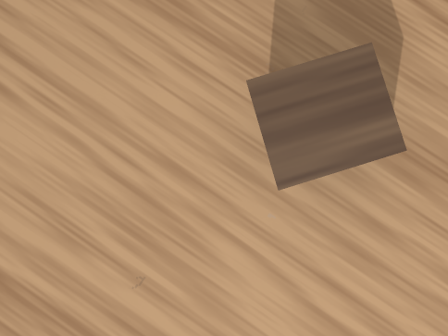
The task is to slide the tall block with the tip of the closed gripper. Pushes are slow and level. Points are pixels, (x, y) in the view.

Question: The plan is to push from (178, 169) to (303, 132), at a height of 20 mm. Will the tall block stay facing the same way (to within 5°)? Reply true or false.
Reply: true
